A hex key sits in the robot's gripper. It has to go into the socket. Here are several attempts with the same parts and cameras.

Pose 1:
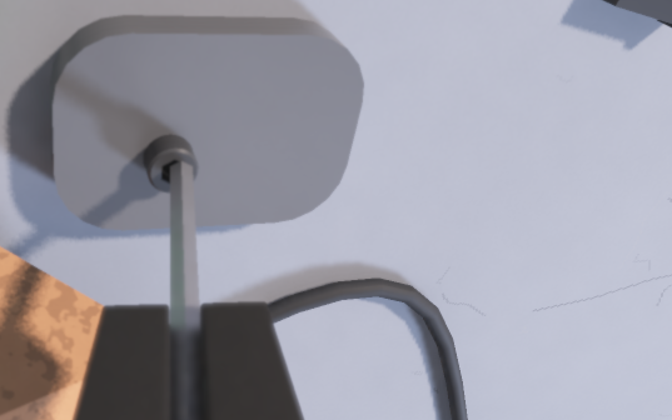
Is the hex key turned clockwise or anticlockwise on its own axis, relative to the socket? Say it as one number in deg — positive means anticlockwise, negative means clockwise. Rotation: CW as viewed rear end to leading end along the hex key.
5
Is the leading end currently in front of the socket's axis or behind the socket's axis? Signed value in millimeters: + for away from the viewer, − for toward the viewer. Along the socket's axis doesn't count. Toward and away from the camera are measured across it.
0
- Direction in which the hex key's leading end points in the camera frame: [-0.02, -0.58, 0.81]

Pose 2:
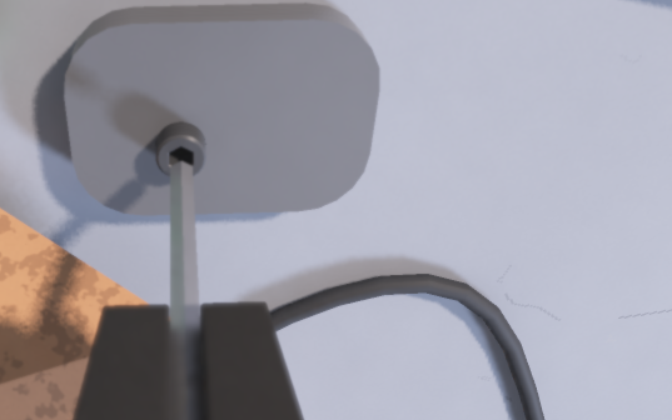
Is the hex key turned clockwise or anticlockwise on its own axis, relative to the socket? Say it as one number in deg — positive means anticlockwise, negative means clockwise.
0
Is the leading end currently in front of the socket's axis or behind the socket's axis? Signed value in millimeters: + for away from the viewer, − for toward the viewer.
0
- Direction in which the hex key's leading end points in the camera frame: [-0.02, -0.58, 0.81]

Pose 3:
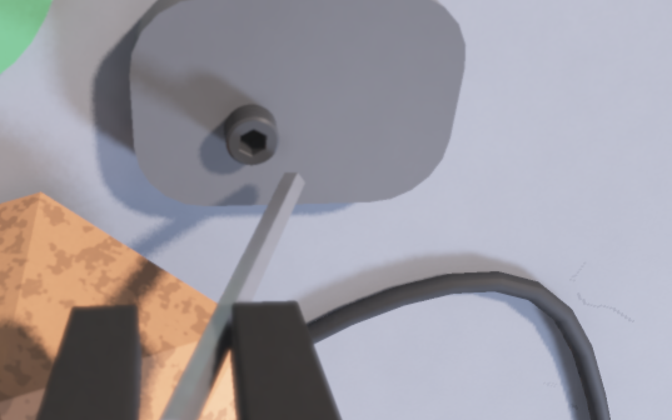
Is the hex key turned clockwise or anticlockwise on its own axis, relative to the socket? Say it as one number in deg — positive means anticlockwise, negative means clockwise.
-21
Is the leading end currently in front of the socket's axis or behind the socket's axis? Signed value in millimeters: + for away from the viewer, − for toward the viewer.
7
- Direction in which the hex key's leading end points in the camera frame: [0.34, -0.53, 0.77]

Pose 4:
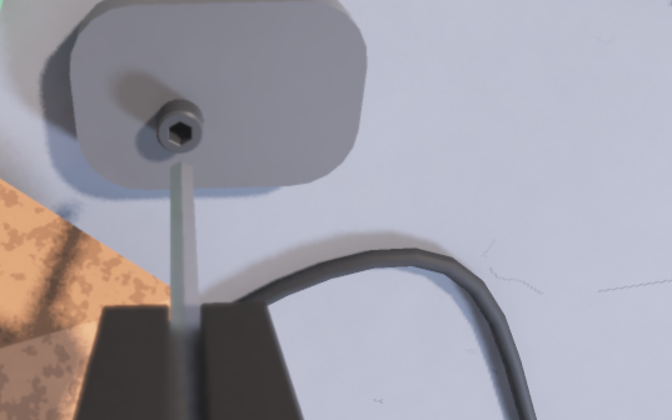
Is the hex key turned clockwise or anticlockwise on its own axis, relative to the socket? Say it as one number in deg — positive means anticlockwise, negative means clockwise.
0
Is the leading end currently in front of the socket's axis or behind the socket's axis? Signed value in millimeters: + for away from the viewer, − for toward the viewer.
0
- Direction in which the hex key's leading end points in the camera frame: [-0.02, -0.58, 0.81]

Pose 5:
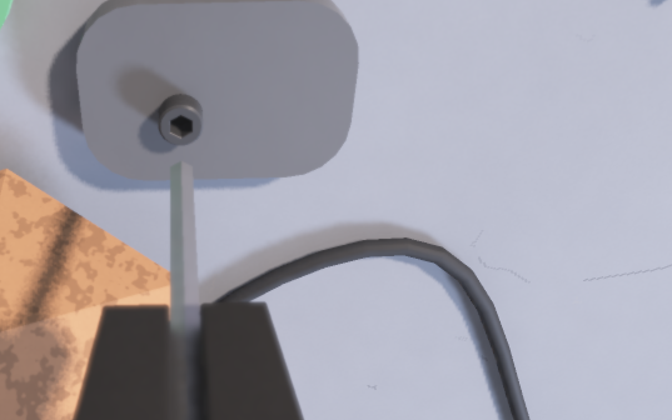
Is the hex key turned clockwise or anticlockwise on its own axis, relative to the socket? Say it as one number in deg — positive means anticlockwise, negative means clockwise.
0
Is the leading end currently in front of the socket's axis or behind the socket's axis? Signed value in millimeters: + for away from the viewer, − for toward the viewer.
-2
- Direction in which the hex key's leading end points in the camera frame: [-0.02, -0.58, 0.81]

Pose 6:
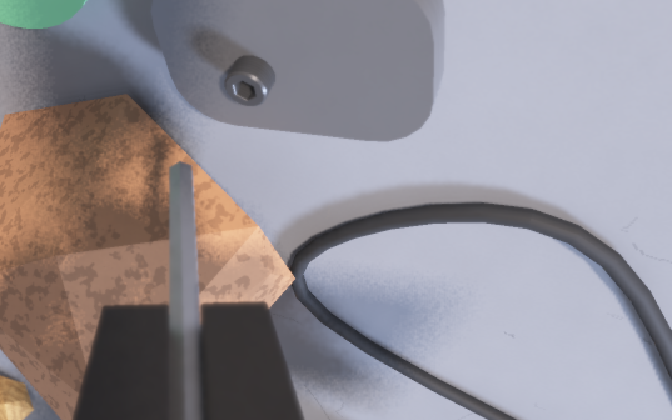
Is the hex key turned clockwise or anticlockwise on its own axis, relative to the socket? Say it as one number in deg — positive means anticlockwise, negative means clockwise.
-5
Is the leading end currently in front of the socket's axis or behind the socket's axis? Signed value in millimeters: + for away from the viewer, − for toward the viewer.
-5
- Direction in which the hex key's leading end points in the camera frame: [-0.02, -0.58, 0.81]

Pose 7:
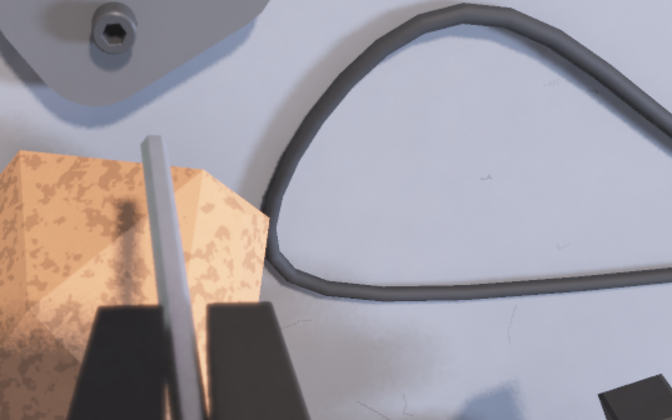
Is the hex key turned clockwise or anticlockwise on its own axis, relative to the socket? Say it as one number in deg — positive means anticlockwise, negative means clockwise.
-8
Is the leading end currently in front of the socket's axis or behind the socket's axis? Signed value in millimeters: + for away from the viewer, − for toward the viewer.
3
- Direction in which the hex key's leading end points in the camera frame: [-0.11, -0.69, 0.71]

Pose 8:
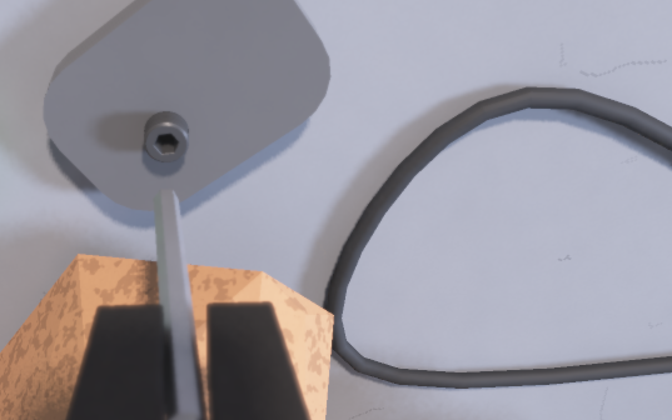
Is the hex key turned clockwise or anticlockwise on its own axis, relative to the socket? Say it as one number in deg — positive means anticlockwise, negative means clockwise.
-13
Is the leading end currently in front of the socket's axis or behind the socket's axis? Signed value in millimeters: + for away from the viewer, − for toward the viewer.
0
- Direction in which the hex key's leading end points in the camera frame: [-0.07, -0.47, 0.88]
